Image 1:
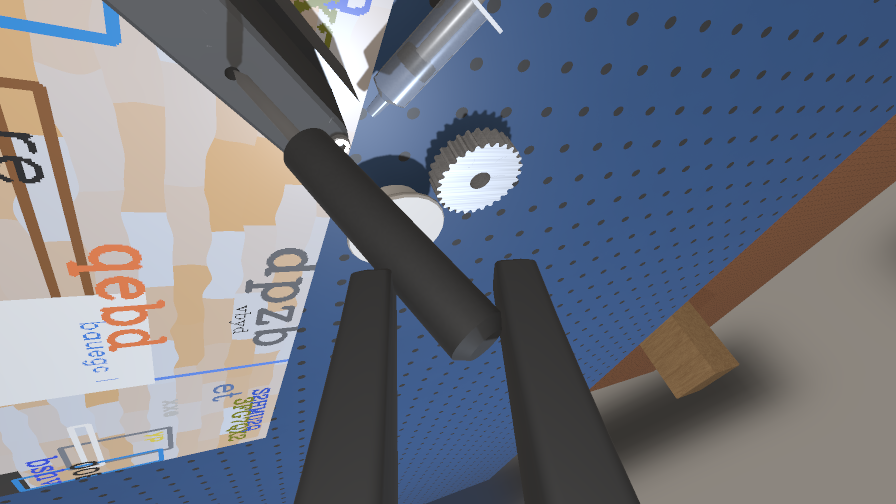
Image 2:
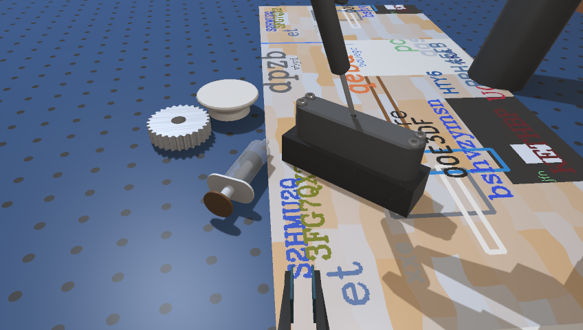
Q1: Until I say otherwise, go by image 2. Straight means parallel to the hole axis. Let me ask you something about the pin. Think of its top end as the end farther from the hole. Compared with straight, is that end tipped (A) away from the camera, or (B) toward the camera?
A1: B
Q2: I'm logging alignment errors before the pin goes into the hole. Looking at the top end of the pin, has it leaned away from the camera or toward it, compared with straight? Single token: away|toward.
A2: toward
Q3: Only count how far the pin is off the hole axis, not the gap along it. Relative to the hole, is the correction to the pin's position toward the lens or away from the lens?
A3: Away from the lens
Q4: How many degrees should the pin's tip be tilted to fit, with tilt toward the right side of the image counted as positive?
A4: -18°
